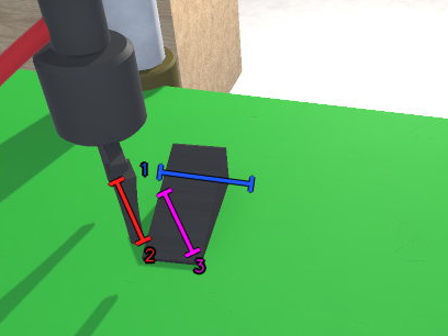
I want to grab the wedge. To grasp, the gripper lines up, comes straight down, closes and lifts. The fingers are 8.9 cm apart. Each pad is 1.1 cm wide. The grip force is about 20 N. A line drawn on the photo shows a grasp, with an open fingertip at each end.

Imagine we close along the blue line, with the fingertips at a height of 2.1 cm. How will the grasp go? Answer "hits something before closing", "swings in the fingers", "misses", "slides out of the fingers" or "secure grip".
secure grip
